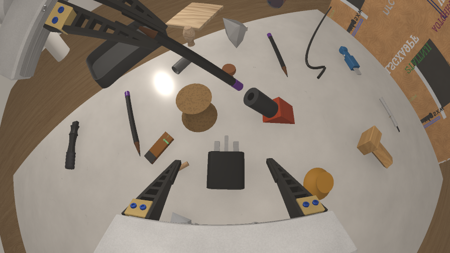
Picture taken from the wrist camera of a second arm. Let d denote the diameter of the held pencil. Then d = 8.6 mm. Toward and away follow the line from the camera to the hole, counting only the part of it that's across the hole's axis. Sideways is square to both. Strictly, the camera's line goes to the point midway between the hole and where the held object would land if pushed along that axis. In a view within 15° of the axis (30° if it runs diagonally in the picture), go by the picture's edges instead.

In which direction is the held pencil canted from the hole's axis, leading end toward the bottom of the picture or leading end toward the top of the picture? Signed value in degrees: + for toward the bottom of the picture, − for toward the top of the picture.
2
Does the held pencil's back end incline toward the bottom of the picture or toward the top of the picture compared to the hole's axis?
up
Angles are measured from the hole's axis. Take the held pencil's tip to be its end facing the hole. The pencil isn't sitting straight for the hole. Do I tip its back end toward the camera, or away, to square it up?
Away
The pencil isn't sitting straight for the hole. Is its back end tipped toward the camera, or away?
Toward
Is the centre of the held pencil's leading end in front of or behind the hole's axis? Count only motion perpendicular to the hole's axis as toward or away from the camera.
in front
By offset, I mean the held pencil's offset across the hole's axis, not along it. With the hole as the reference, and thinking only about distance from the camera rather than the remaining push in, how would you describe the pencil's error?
Closer to the camera than the target
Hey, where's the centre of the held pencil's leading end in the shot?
(240, 87)
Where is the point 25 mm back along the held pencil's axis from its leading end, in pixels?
(222, 75)
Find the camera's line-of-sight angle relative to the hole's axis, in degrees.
50
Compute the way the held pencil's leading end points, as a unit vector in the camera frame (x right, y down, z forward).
[0.73, 0.31, 0.61]
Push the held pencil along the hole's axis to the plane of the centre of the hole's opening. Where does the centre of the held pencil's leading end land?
(255, 97)
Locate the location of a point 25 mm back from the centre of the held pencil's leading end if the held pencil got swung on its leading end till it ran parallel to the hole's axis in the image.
(221, 75)
